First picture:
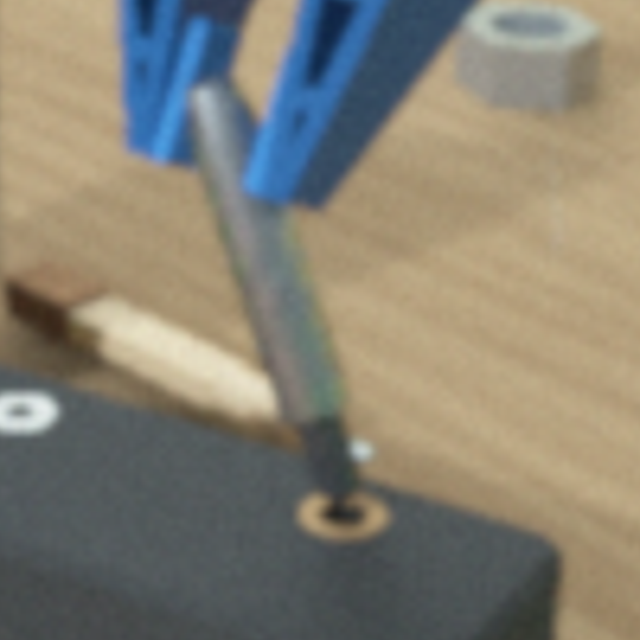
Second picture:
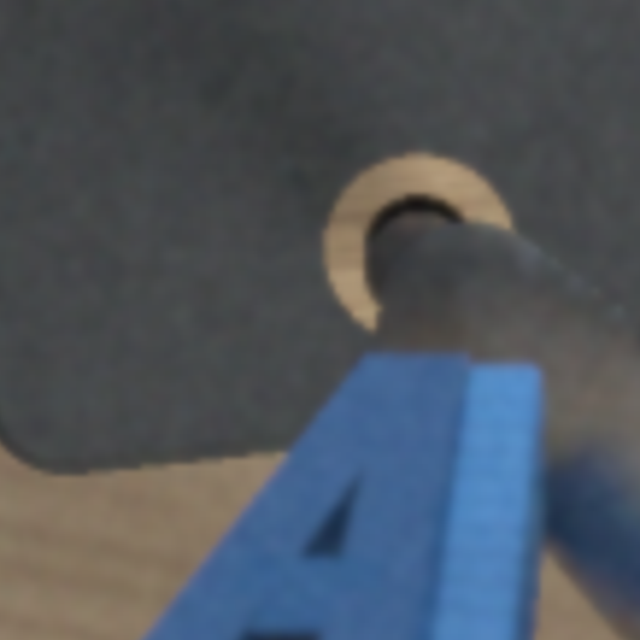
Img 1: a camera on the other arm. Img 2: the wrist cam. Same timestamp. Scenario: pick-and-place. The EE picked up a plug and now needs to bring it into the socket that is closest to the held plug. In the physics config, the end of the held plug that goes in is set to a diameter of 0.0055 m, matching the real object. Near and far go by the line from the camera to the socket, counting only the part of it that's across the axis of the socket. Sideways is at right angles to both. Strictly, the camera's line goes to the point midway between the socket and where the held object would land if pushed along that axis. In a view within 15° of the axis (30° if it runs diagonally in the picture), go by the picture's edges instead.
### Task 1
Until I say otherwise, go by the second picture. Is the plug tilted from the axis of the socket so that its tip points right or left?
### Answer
left

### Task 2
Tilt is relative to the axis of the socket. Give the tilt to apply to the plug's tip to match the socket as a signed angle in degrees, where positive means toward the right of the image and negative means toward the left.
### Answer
+17°

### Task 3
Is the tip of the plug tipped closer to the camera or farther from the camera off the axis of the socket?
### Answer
farther

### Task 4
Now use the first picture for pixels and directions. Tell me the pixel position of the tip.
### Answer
x=344, y=494

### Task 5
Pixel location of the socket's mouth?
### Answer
x=343, y=514

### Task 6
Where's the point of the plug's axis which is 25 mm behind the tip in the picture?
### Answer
x=279, y=293

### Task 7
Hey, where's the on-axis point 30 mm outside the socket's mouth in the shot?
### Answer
x=353, y=280

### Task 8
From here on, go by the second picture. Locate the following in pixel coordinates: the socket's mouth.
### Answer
x=420, y=250

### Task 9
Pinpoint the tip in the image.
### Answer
x=413, y=263

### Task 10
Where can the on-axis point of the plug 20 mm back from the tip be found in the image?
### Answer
x=521, y=362

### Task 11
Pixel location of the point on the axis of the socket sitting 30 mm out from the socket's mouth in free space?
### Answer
x=316, y=462

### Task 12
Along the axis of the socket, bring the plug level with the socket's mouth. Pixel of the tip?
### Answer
x=420, y=249

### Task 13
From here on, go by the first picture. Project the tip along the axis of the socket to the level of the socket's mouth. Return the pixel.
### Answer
x=343, y=514
